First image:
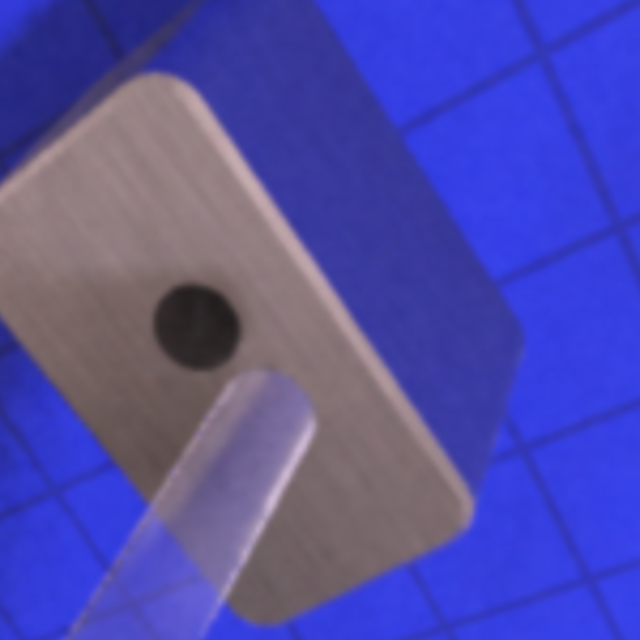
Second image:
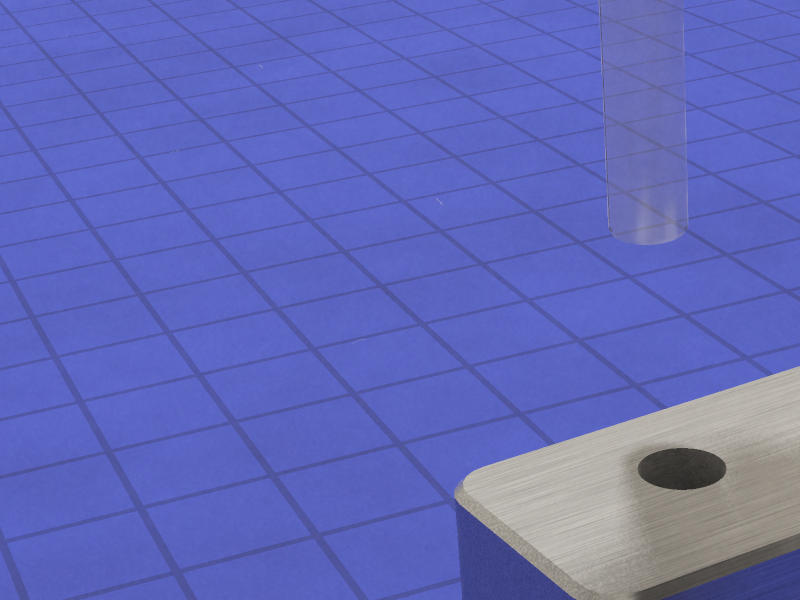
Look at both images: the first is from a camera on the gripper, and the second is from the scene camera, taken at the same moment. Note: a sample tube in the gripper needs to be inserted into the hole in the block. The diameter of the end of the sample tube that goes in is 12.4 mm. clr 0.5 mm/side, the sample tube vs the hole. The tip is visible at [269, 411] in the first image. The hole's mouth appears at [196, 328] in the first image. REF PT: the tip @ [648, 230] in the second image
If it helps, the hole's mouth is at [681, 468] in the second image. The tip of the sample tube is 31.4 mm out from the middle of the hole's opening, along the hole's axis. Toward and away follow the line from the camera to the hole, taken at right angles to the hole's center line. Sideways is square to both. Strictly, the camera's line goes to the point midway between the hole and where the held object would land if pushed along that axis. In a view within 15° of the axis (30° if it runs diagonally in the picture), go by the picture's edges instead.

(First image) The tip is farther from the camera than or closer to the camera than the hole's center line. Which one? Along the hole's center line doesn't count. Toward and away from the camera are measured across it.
closer
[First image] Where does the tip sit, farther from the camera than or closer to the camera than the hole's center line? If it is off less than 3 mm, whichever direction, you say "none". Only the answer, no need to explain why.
closer
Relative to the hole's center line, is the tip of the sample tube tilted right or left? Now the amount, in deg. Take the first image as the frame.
right, 2°
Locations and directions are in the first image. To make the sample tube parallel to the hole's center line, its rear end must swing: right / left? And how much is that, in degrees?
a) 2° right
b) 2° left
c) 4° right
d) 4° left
a
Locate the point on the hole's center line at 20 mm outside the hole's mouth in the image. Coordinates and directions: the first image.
[155, 392]
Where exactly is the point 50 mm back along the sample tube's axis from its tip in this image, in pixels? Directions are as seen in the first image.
[137, 634]
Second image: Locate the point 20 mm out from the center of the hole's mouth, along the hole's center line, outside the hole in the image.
[679, 348]
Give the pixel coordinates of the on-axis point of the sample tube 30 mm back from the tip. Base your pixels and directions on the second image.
[642, 44]
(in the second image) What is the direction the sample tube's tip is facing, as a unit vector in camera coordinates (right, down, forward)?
[0.08, 0.91, 0.41]
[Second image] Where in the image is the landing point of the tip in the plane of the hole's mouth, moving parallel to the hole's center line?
[653, 412]
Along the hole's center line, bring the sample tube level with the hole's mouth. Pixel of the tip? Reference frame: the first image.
[325, 304]
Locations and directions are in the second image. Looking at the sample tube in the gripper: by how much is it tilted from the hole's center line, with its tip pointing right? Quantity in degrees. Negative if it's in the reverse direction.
0
